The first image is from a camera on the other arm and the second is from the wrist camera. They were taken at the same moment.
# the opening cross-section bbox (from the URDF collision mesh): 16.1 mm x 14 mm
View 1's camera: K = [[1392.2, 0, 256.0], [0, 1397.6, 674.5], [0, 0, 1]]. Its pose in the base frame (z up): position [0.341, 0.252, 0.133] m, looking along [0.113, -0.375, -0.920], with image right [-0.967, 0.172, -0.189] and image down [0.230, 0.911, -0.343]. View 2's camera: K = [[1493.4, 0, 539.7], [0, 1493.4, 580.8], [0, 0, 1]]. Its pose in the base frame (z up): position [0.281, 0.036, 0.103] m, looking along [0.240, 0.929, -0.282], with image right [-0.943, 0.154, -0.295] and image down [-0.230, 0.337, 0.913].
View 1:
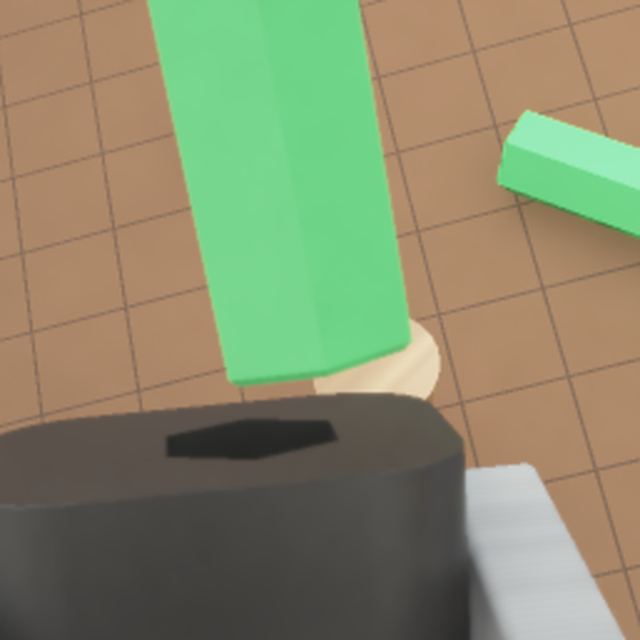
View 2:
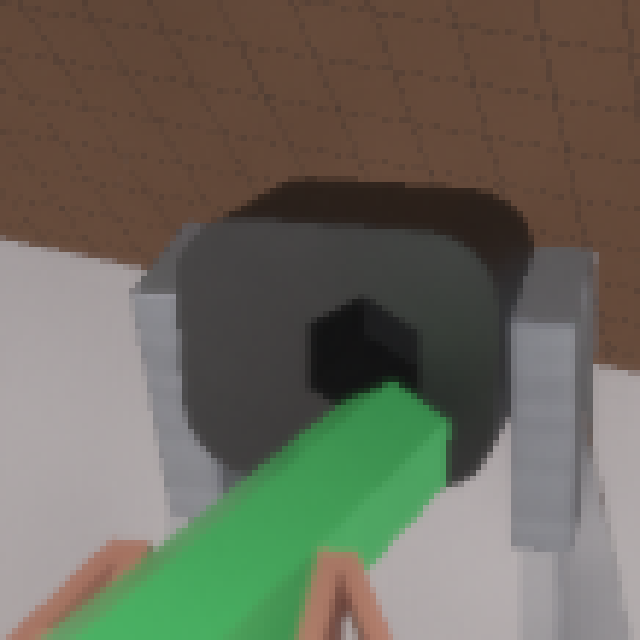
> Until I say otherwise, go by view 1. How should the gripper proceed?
Tilt the gripped insert's back end 6.8° right, pivoting on its leading end. Shift the gripped insert 5.8 mm left and 7.3 mm to the far side. Then guide it straight in.
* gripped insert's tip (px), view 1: (317, 360)
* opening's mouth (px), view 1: (249, 438)
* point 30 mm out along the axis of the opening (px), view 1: (214, 38)
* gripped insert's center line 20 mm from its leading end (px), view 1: (263, 78)
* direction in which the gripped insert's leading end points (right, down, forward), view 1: [0.20, 0.91, 0.37]
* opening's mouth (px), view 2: (364, 361)
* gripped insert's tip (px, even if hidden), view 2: (394, 443)
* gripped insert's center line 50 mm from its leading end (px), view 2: (197, 624)
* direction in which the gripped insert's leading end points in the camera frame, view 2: [0.26, -0.40, 0.88]
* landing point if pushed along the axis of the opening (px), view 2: (407, 424)
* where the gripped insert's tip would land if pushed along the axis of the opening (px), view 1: (323, 452)
